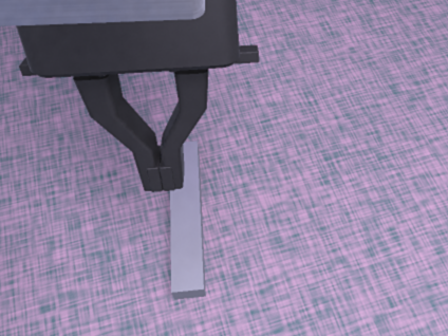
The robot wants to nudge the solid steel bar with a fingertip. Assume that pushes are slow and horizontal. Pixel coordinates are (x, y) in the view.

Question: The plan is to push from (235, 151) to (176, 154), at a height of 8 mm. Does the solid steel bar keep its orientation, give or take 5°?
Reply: No
